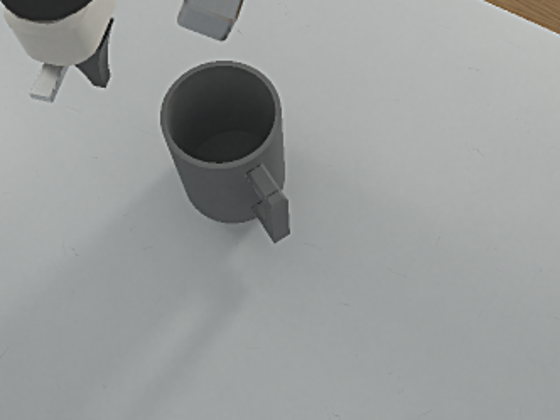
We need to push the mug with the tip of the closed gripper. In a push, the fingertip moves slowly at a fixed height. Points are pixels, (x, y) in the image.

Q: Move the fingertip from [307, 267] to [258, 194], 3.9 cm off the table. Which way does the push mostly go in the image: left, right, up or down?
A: up

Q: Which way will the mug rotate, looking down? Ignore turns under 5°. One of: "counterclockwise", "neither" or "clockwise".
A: neither
